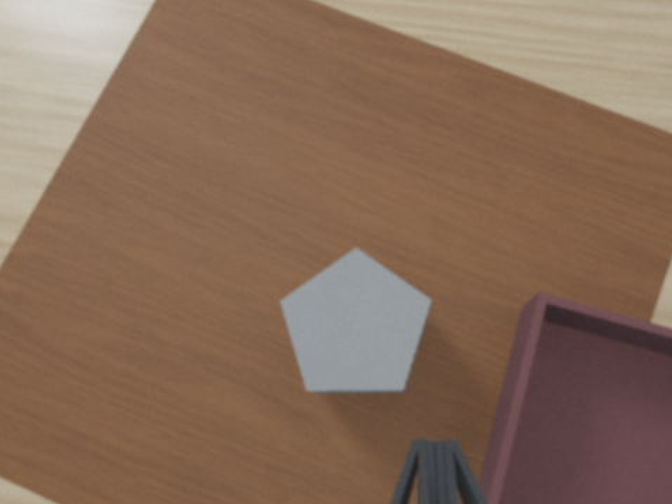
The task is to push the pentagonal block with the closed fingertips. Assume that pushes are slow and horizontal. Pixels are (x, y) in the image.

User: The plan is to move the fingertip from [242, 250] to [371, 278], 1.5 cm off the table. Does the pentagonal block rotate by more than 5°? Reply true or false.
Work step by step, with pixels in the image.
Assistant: In the image, it goes mostly right.
The center of mass is at [359, 330].
The push's line passes above the center of mass.
Pushing right, above the center of mass, turns it clockwise.
Answer: true
